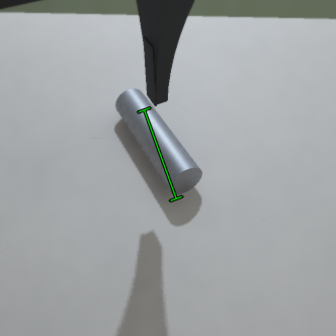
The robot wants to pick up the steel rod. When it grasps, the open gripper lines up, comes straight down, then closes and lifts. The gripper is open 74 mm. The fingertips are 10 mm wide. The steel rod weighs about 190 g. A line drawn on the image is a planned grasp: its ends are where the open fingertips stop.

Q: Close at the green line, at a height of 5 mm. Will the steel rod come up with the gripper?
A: No
